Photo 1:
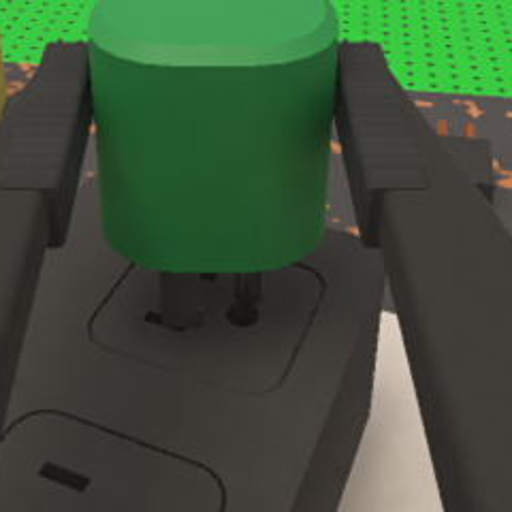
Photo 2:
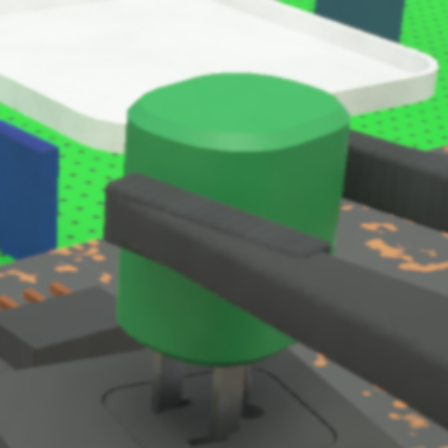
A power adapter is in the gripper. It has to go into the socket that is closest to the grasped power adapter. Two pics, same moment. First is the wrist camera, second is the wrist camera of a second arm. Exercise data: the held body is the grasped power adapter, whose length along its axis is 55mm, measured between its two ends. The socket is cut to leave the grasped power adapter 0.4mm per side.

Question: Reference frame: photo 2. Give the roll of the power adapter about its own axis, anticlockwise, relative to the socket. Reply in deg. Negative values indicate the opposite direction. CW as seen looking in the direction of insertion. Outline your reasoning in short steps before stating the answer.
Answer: Across its leading end, its midline runs from (182, 397) to (246, 427)
Matched to the socket, that would run from (195, 393) to (233, 431)
So it's rolled about 23° anticlockwise
=> 23

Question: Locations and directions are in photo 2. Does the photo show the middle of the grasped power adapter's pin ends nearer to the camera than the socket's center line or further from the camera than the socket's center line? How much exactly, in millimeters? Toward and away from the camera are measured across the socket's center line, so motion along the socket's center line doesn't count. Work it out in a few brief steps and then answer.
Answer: Photo 2: leading end at (213, 412), socket at (217, 417)
Photo 1: leading end at (213, 298), socket at (209, 304)
Let g be the gap along the axis, d the offset away from photo 2's camera, and s the offset to the right in photo 2
s ≈ -0.7 mm
In photo 2 it looks 0.7 mm out along the axis: 0.87 g + 0.49 d = 0.7
In photo 1 it looks 0.6 mm across the axis (right is positive): 0.8 d + 0.6 s = 0.6
Solving: g = 0.1 mm, d = 1.3 mm
=> 1.3 mm further
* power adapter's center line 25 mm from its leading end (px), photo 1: (213, 176)
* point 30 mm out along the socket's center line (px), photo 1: (209, 155)
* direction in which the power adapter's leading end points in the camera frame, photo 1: [0.00, 0.89, 0.46]
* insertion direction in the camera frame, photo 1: [0.00, 0.89, 0.46]
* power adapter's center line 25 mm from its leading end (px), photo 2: (225, 278)
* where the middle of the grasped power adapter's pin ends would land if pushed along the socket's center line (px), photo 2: (213, 413)
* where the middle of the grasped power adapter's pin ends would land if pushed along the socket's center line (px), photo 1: (213, 299)

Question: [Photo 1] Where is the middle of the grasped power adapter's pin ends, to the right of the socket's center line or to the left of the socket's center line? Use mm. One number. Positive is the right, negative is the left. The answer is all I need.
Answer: 0.6

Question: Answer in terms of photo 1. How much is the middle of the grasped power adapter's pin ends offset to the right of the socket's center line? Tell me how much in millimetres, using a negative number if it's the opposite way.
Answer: 0.6

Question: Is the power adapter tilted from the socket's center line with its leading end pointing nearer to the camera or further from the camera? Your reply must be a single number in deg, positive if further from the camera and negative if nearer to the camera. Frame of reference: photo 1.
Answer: 0

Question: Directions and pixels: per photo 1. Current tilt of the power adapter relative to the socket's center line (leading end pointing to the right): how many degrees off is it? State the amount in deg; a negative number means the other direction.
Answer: 0

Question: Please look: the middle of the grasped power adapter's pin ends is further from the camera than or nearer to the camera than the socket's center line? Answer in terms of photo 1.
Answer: further

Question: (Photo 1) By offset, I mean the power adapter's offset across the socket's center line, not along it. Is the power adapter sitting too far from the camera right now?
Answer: Yes
